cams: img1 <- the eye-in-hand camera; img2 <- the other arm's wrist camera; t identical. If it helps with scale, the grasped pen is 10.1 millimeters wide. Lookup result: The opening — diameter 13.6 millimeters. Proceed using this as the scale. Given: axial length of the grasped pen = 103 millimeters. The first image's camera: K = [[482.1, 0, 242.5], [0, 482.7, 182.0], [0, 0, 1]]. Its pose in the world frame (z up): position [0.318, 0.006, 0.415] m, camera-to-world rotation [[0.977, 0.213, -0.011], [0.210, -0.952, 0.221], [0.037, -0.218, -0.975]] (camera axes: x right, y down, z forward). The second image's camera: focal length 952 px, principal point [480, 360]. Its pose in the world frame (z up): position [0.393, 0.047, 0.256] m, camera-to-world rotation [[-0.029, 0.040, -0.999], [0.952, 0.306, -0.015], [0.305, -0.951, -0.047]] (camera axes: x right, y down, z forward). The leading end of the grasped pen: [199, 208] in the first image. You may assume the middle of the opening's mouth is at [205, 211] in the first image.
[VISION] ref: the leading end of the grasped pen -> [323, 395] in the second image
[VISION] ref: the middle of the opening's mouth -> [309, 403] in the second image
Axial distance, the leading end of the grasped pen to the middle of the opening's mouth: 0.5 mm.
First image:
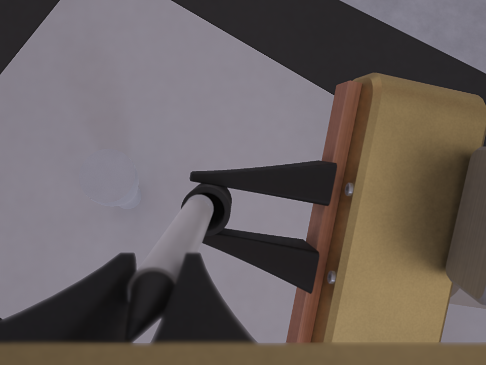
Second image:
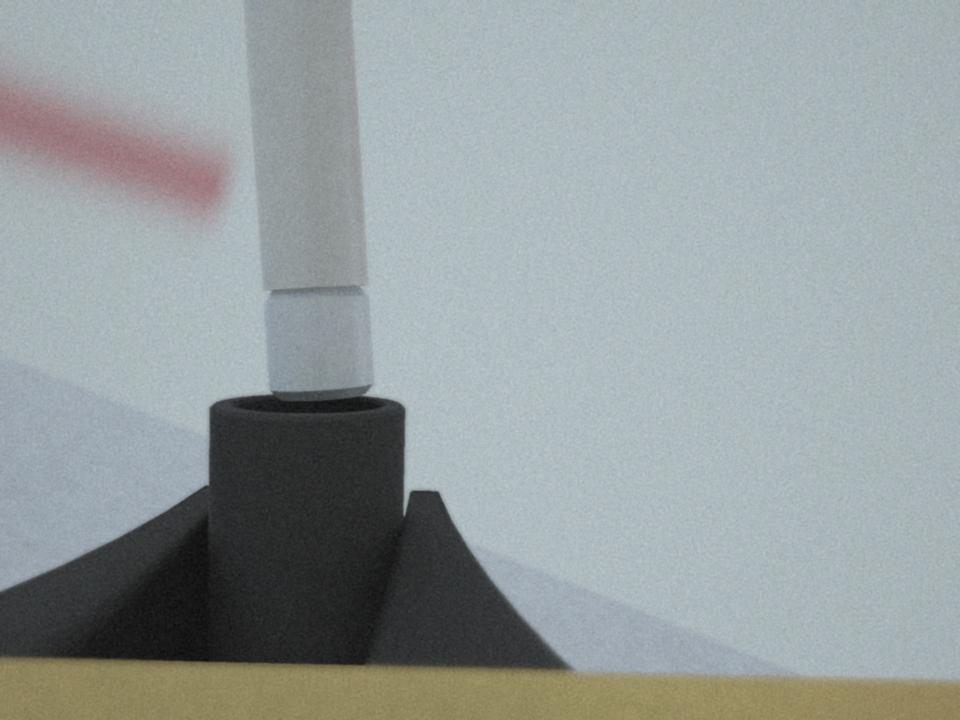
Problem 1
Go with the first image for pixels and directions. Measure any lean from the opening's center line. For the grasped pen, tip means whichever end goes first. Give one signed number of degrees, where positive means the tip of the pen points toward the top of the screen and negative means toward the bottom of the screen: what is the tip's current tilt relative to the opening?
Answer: 4

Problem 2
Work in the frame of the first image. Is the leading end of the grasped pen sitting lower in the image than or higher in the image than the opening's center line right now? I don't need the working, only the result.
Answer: Higher

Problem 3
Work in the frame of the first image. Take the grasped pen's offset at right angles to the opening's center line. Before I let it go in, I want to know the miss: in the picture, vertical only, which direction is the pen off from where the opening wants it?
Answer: Up

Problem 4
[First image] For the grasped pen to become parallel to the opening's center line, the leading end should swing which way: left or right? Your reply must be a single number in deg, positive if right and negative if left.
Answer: -1
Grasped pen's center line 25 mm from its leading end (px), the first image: [191, 223]
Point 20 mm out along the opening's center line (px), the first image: [201, 219]
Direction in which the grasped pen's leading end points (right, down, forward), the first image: [0.01, -0.14, 0.99]
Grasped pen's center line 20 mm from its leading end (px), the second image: [309, 184]
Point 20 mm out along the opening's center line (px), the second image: [311, 186]
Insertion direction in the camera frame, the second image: [-0.02, 1.00, 0.07]
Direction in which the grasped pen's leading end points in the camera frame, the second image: [0.05, 1.00, 0.07]
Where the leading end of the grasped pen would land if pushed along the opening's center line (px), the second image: [323, 400]
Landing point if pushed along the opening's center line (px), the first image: [199, 207]

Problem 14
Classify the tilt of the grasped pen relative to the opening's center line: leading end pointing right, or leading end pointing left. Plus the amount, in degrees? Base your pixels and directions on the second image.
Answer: Right, 4°

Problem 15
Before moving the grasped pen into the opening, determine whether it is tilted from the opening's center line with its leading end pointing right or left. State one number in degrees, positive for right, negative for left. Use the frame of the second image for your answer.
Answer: +4

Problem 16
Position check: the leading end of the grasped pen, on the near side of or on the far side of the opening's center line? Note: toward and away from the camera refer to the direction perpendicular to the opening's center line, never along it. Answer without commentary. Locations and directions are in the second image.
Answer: Far side

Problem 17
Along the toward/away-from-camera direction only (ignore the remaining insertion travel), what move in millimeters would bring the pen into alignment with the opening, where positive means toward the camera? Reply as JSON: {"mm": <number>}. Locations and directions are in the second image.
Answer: {"mm": 2}

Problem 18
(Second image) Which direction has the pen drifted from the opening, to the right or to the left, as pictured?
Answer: It has drifted to the right.

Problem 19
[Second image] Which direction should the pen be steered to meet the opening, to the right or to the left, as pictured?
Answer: It should be steered to the left.
